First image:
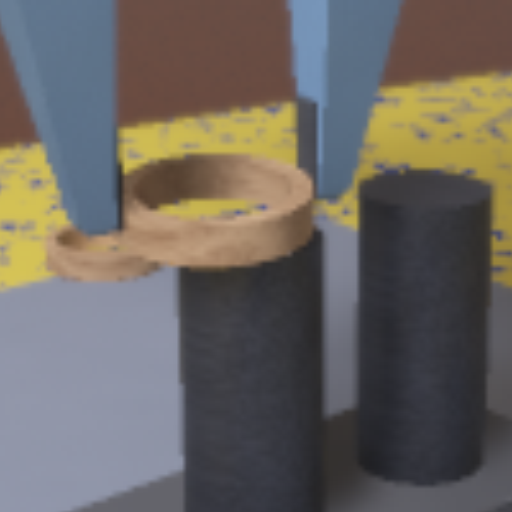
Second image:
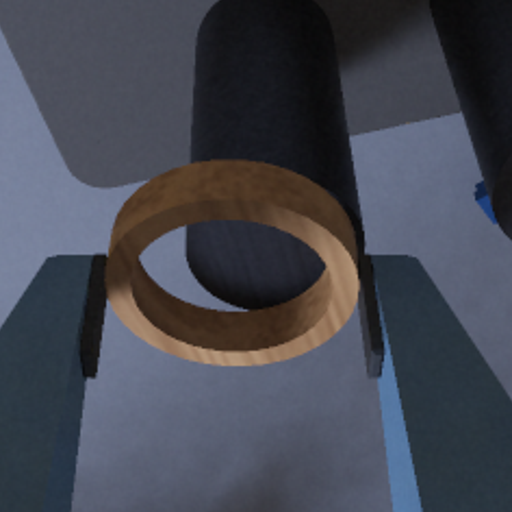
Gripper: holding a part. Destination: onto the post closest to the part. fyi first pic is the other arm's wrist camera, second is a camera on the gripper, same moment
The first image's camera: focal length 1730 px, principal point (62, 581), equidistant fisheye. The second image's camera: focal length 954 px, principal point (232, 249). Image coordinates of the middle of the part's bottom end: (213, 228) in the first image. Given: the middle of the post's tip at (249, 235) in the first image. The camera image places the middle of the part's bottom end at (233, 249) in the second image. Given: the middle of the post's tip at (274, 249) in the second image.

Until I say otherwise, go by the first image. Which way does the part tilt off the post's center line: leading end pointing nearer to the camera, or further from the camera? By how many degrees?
5 degrees further
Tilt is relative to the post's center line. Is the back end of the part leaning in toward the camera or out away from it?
toward
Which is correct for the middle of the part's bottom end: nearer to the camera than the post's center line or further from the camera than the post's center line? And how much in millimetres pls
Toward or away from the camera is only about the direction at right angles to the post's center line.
1.0 mm nearer
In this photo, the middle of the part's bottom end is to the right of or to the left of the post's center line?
left
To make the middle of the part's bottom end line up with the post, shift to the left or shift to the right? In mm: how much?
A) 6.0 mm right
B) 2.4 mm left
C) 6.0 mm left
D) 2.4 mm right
A
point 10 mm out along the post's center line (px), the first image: (247, 178)
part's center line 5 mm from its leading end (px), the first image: (212, 200)
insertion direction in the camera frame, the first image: [0.06, 0.87, 0.48]
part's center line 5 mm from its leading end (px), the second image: (232, 277)
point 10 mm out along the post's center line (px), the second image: (277, 300)
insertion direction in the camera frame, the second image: [0.00, -0.67, 0.74]
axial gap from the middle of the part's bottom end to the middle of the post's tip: 1.7 mm
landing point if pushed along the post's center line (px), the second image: (233, 241)
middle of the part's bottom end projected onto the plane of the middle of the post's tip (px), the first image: (214, 237)
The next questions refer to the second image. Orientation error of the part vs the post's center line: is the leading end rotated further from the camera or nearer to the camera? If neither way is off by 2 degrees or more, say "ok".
nearer
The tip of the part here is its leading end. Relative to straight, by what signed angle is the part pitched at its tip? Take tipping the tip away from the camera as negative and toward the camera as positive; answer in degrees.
+5°
